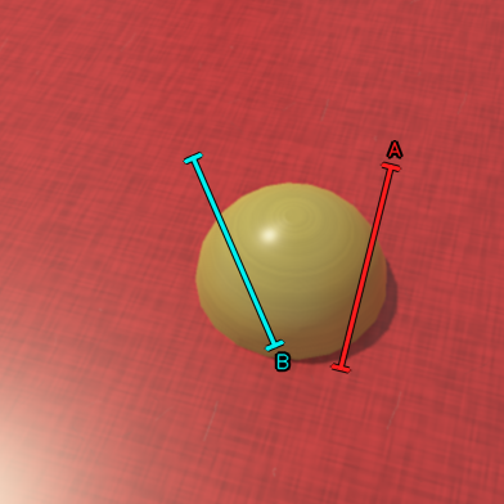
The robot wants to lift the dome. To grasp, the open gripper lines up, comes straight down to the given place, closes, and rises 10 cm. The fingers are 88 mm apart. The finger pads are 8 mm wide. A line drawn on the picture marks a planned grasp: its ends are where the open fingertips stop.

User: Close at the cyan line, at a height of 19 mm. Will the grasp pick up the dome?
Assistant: No.
